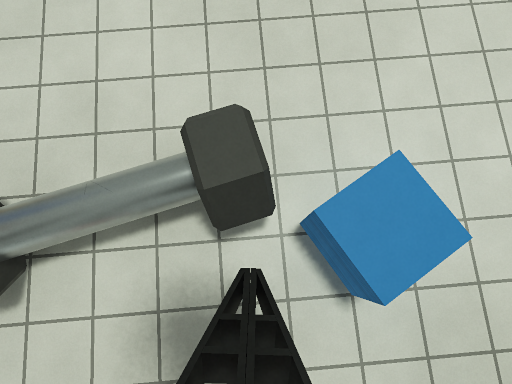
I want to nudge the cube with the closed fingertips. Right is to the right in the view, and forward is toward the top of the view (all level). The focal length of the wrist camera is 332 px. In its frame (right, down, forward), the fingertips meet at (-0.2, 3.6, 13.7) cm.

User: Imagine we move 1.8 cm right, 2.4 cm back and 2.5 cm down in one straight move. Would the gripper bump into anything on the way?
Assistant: No.

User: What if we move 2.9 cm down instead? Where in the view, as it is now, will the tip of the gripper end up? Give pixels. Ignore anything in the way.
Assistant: (251, 276)

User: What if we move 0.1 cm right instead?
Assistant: (253, 280)

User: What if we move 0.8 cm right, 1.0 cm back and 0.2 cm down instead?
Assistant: (268, 302)

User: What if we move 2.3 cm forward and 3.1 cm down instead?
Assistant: (251, 230)

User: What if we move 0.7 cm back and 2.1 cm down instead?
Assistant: (251, 291)

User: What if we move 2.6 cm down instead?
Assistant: (251, 276)
